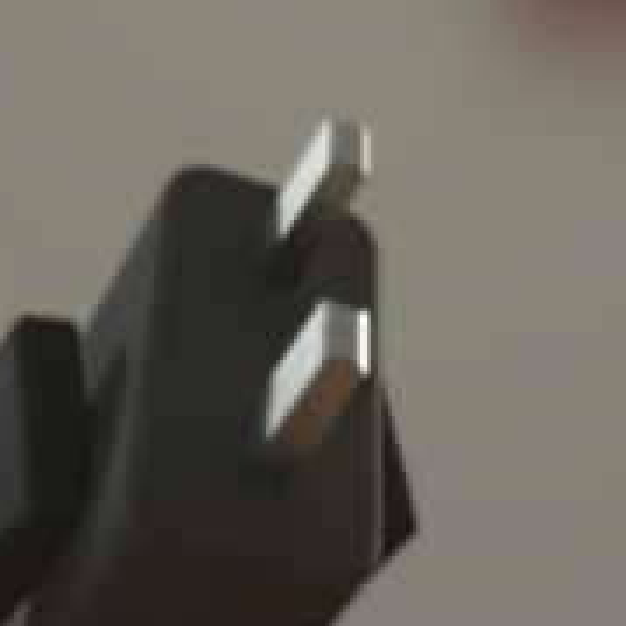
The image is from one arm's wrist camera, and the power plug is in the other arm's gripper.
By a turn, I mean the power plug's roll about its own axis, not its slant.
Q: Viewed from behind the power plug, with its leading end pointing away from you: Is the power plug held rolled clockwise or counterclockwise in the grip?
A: Counterclockwise

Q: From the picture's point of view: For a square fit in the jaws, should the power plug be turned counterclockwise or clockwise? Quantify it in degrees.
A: Counterclockwise, 15 deg

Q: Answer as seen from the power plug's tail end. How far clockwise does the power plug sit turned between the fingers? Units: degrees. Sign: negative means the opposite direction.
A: -15

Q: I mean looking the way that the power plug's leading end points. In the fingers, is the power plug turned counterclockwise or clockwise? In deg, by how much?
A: Counterclockwise, 15 deg
